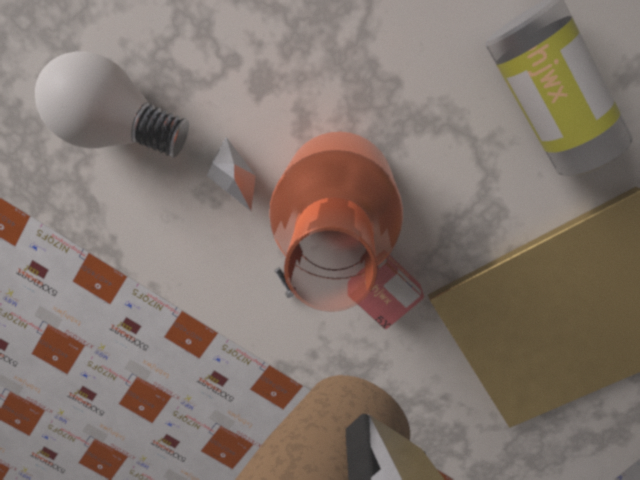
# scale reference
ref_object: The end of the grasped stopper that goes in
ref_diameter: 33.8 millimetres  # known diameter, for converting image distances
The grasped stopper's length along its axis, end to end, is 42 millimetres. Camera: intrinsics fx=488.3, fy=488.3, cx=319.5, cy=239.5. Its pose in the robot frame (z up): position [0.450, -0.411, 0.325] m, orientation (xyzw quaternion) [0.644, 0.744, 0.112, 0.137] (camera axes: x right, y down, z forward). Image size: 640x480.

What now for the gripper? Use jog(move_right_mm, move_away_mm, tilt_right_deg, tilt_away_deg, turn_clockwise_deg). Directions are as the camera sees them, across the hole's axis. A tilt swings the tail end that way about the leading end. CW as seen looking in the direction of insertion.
jog(-10.4, -9.0, 20, -5, 0)
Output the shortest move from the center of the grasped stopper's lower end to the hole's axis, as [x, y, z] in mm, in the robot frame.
[-7.8, -11.3, 0.0]
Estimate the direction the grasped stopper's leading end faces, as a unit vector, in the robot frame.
[-0.12, 0.33, -0.94]
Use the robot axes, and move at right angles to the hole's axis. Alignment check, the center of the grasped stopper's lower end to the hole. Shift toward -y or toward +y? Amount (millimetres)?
-y, 11.3 mm
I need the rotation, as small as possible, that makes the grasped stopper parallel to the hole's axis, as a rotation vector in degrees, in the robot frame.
[-20, -7, 0]
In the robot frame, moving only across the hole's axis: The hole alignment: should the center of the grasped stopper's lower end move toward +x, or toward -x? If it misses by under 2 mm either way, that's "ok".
-x
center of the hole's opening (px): (330, 270)
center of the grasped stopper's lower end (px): (357, 420)
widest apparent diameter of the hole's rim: 85 px
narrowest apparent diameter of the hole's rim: 78 px
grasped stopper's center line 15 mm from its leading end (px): (335, 464)
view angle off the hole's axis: 24°
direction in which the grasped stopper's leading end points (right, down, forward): [0.40, -0.38, 0.83]
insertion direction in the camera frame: [0.06, -0.34, 0.94]
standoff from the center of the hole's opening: 76.6 mm
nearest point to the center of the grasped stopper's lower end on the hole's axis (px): (318, 390)
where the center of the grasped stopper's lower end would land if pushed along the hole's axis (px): (354, 292)
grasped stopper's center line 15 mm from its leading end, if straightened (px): (357, 464)
